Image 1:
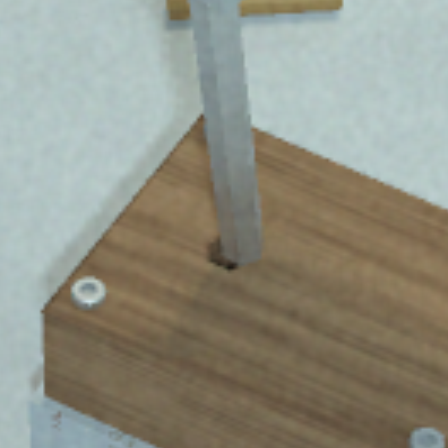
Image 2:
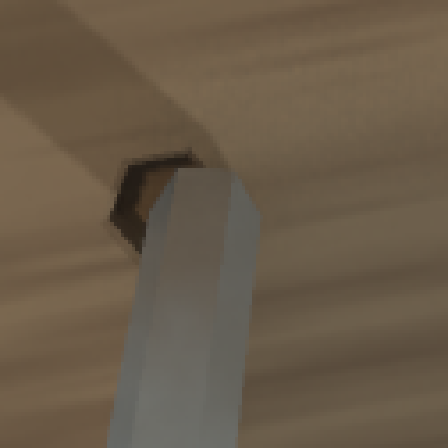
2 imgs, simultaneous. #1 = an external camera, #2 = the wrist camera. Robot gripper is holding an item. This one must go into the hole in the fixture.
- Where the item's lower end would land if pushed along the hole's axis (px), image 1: (243, 256)
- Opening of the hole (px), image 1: (229, 250)
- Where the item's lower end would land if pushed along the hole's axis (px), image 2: (205, 204)

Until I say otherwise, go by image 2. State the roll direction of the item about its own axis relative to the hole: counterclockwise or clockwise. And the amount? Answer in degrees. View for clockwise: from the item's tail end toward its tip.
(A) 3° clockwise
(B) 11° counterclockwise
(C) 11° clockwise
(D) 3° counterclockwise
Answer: C
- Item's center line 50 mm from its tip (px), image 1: (218, 43)
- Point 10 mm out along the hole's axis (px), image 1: (231, 211)
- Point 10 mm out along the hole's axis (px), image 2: (166, 259)
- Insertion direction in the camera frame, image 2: [0.01, -0.42, 0.91]
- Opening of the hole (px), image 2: (166, 211)
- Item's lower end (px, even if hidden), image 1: (243, 250)
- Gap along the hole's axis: 2 mm
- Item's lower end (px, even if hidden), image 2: (205, 211)

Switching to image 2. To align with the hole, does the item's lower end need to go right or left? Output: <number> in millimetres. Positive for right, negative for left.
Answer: -3

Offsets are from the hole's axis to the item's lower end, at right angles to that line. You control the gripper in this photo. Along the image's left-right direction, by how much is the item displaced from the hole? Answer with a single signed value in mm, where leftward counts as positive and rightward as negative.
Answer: -3 mm

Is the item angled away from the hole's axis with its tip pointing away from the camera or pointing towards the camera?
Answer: Towards

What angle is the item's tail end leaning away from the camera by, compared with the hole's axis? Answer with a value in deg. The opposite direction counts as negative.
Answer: 6

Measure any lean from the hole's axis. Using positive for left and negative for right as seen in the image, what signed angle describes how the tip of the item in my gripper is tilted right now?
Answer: -4°

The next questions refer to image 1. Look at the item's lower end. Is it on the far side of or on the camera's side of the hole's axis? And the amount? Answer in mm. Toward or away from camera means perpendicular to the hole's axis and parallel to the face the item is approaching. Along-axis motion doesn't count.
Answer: Camera's side, 1 mm

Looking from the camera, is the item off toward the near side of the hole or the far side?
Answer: Near side
